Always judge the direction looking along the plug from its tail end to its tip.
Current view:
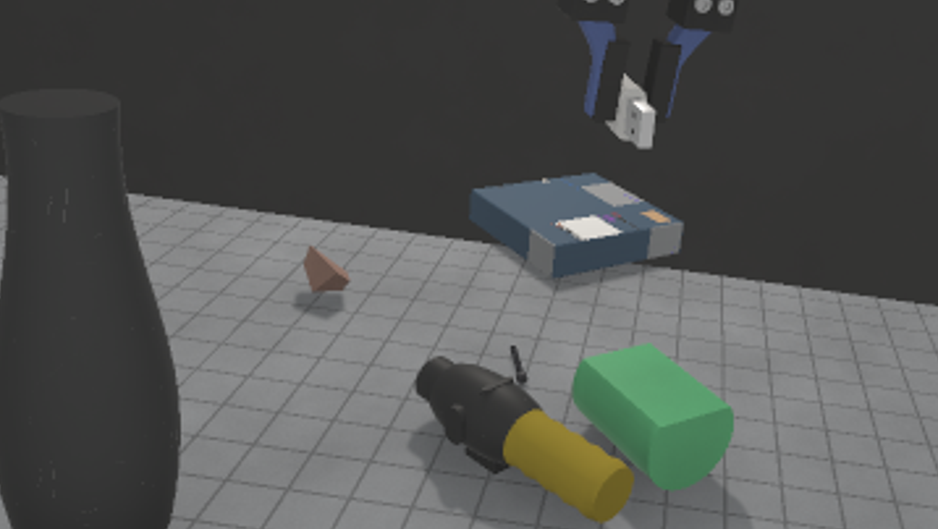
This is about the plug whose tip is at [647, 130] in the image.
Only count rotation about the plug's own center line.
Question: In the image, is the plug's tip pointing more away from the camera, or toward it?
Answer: Toward
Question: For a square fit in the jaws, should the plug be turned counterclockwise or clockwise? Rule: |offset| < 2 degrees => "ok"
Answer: Counterclockwise
